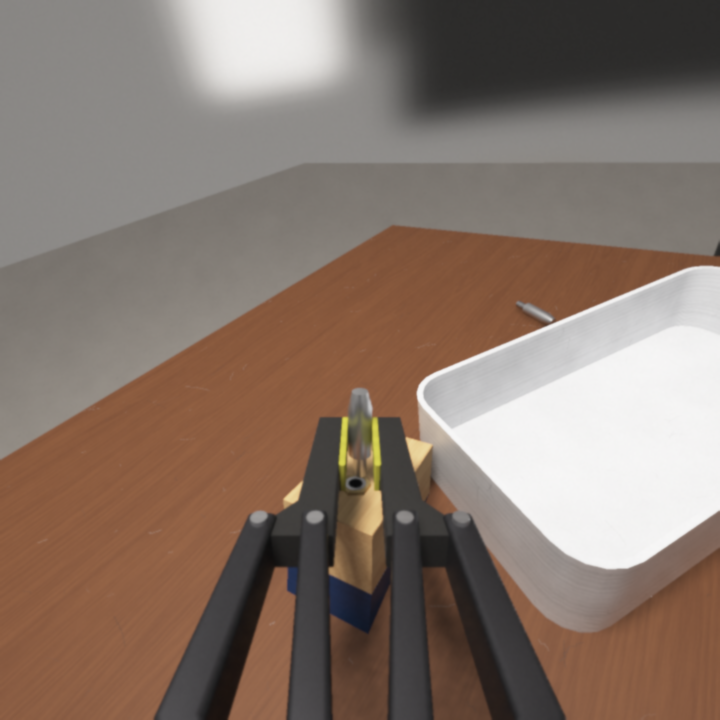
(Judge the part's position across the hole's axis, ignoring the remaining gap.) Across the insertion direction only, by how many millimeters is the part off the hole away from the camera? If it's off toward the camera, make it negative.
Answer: +2.3 mm
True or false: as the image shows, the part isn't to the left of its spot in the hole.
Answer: True
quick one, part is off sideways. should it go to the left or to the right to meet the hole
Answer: to the left
